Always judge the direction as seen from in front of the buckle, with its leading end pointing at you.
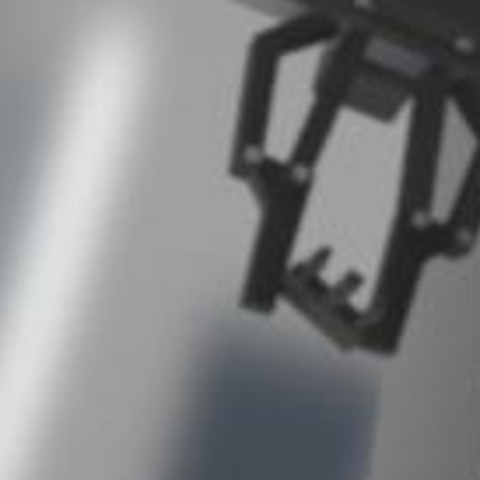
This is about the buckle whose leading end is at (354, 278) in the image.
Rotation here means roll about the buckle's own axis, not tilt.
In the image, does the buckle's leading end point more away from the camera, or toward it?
toward
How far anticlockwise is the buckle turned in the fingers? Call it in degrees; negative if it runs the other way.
-23.4
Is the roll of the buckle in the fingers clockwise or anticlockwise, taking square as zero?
clockwise
